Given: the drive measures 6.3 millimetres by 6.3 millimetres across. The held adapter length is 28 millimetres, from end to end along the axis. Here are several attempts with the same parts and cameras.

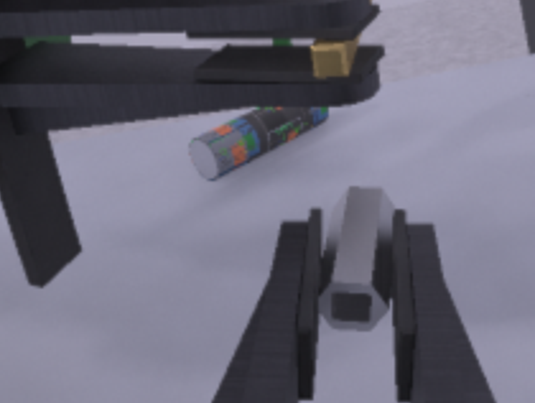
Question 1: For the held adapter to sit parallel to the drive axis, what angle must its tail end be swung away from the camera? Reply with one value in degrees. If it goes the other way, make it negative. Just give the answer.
-5

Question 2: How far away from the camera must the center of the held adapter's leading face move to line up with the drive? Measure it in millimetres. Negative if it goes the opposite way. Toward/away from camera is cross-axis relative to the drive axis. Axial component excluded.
-27.8

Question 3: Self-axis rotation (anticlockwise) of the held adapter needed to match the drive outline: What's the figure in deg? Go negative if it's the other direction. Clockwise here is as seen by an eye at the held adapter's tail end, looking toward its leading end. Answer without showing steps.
8

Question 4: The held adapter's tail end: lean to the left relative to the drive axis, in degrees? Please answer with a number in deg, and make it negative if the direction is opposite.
-2

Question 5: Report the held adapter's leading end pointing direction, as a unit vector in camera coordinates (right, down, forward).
[0.08, -0.41, 0.91]

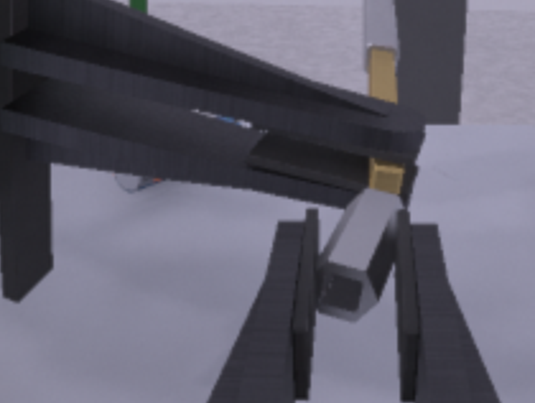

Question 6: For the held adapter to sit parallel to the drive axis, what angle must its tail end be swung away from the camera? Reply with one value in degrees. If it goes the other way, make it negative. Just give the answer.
3

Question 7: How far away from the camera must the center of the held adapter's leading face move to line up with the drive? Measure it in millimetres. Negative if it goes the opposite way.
-1.2

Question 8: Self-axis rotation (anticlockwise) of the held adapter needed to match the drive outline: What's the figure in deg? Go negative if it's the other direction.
1

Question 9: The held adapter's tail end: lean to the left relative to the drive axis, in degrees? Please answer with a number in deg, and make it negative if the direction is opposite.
13

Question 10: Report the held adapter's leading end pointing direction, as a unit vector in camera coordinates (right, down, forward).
[0.23, -0.27, 0.94]

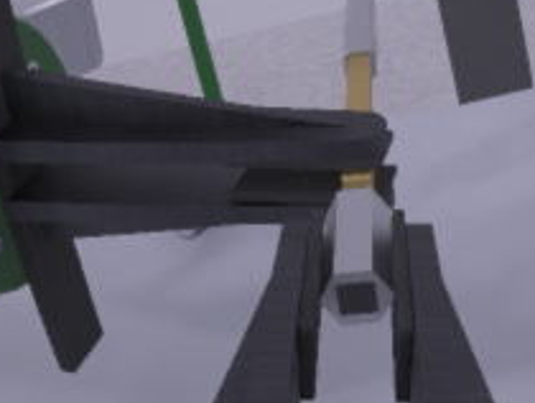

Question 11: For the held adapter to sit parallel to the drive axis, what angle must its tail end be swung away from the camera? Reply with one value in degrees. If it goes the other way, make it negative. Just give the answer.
0

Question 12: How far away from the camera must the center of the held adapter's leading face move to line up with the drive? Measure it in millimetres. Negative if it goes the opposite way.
2.6

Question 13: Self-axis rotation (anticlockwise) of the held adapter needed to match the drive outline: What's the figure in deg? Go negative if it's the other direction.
-1

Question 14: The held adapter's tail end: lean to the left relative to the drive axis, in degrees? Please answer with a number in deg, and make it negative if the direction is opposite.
0

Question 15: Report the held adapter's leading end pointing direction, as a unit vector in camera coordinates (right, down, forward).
[0.00, -0.32, 0.95]

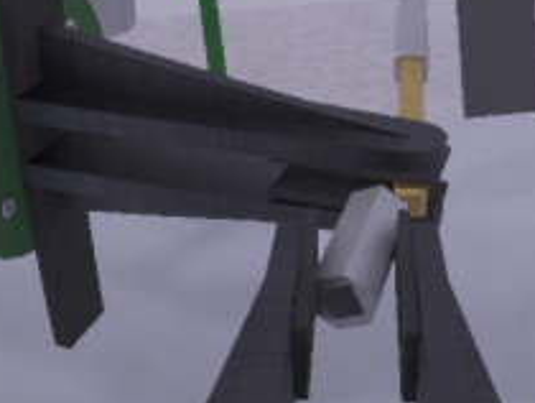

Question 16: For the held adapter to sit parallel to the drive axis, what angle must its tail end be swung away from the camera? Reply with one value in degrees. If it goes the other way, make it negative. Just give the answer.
-4

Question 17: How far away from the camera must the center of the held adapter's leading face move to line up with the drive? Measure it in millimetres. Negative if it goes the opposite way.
0.7

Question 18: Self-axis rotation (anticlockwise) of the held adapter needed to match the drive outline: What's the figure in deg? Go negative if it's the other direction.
-25

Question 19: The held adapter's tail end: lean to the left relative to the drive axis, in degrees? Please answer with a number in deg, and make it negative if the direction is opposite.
11

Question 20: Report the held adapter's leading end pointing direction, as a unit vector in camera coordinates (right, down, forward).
[0.24, -0.37, 0.90]
